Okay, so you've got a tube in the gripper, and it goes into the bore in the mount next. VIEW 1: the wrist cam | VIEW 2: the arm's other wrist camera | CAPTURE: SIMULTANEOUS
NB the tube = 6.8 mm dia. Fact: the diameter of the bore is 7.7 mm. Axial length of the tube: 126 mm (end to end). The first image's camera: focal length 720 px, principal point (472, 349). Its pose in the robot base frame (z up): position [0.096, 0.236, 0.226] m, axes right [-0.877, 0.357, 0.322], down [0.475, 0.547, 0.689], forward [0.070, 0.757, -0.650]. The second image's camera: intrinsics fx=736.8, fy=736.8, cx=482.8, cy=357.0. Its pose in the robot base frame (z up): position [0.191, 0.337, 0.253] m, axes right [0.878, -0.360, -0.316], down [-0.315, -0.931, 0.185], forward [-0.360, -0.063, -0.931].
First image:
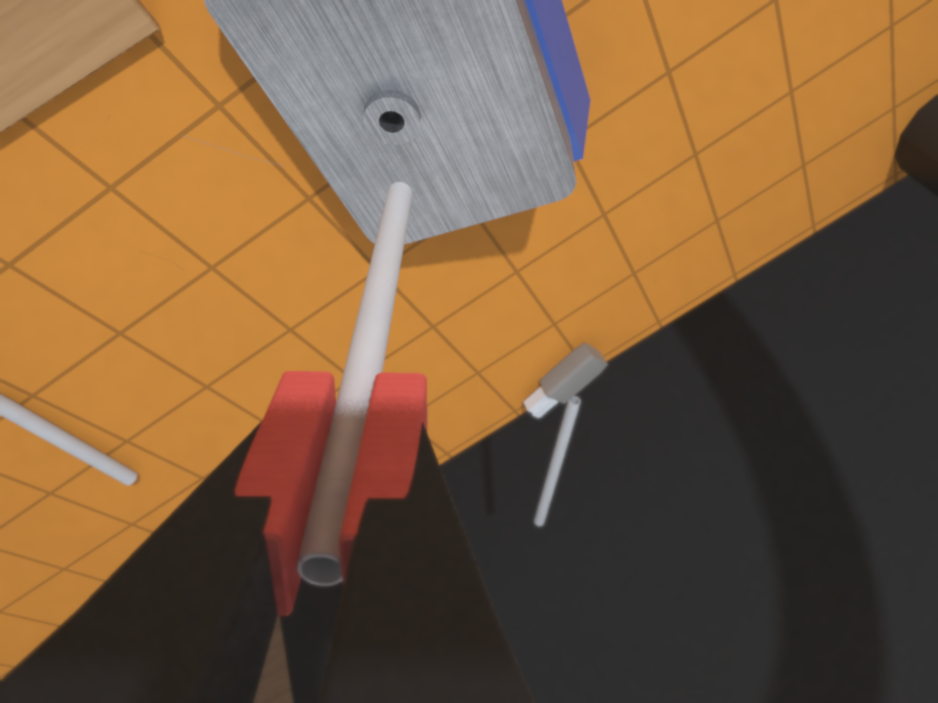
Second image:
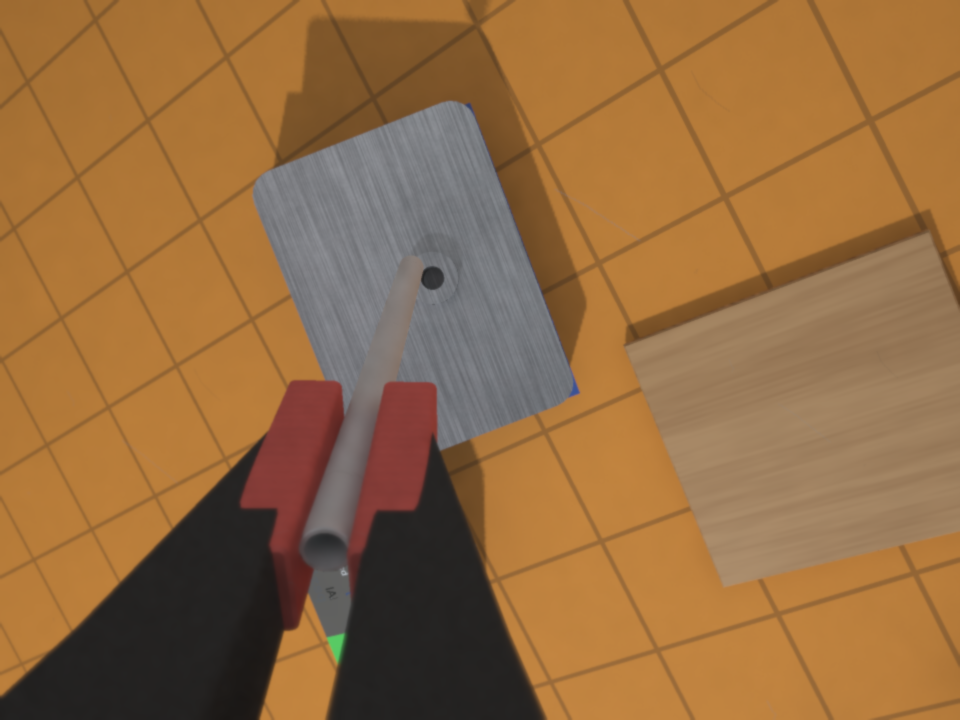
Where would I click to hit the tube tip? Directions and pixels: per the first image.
(400, 193)
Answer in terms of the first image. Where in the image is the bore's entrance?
(391, 122)
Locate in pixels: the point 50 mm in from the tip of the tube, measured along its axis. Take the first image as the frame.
(381, 283)
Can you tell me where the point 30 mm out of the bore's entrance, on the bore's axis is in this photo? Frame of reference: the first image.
(384, 190)
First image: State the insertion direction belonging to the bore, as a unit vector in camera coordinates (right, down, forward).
[0.00, -0.81, 0.59]
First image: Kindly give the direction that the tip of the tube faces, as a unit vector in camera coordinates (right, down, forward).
[0.00, -0.57, 0.82]
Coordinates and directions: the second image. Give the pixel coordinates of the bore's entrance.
(432, 278)
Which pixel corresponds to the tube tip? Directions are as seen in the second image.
(411, 267)
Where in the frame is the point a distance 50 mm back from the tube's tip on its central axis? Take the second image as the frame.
(392, 330)
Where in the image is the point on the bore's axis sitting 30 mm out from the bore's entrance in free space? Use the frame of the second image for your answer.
(425, 273)
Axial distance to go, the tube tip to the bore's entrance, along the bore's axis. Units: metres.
0.029 m
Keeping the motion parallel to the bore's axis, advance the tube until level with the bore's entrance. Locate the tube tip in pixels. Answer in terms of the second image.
(420, 272)
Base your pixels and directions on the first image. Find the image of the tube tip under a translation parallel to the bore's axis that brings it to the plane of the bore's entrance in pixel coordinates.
(405, 127)
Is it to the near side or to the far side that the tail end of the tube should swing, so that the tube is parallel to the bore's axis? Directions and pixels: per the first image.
far side
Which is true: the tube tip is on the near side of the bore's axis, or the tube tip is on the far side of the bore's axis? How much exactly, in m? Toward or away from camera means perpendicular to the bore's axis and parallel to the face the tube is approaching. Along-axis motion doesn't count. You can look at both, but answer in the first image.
far side, 0.001 m
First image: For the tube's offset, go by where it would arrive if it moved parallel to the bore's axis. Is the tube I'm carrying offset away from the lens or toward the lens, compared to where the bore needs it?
It's offset away from the lens.
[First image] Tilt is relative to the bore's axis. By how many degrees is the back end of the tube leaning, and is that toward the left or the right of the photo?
3°, toward the left.
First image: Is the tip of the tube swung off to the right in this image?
Yes.
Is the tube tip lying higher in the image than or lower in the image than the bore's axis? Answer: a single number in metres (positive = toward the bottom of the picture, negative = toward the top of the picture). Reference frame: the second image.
-0.002
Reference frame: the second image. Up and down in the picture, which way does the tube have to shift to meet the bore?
Down
